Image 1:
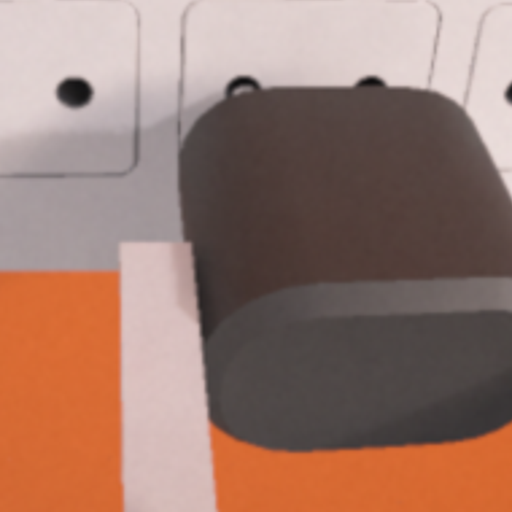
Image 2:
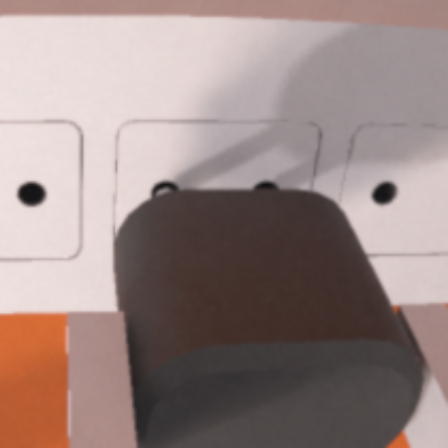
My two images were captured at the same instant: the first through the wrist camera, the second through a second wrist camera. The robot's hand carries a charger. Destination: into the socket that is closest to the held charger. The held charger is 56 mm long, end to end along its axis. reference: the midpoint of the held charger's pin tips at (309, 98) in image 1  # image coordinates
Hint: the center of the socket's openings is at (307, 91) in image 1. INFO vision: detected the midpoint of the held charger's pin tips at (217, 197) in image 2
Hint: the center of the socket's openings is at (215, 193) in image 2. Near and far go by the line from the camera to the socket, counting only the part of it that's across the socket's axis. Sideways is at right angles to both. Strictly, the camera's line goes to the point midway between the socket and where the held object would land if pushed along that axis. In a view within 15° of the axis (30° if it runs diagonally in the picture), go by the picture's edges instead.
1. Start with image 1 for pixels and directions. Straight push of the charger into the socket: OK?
Yes. It's lined up and straight, so push it straight in.
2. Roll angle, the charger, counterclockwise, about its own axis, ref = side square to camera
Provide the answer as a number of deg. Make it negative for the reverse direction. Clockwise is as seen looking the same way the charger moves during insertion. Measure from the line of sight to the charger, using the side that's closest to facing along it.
-20
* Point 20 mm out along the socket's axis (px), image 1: (331, 171)
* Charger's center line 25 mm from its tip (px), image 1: (341, 203)
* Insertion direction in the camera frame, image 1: [-0.01, -0.57, 0.82]
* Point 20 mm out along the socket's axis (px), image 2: (235, 256)
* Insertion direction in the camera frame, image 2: [-0.01, -0.57, 0.82]
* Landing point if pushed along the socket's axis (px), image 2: (215, 192)
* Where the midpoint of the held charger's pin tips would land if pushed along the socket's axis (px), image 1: (307, 91)
